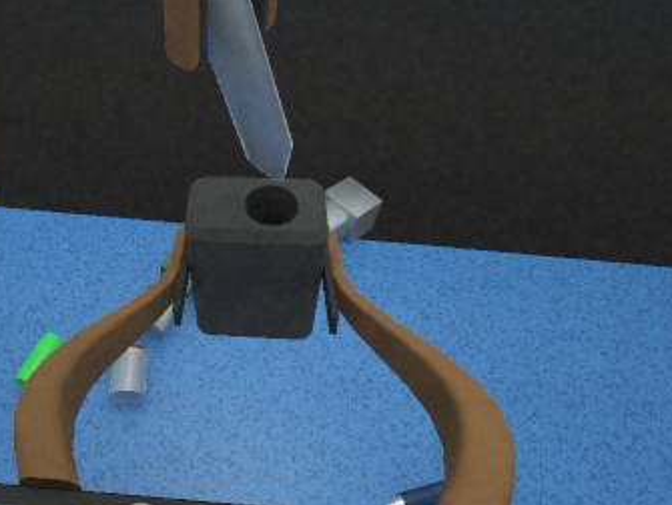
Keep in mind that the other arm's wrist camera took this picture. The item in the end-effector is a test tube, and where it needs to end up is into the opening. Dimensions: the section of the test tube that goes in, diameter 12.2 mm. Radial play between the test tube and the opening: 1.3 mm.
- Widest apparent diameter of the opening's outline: 55 px
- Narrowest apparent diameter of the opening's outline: 40 px
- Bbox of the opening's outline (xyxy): [244, 185, 298, 225]
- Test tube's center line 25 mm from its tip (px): [254, 106]
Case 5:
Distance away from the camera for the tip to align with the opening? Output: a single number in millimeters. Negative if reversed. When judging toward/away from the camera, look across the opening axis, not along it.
-4
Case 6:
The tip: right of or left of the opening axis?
Right
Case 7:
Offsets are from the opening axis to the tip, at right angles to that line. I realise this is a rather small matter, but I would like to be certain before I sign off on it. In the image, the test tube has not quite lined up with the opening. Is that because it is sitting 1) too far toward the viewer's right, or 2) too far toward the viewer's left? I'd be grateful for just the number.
1
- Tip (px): [279, 178]
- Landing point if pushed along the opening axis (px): [278, 195]
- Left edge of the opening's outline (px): [244, 202]
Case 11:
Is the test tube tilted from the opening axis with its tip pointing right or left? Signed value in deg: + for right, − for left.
16
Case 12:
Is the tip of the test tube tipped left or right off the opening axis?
Right
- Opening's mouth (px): [271, 204]
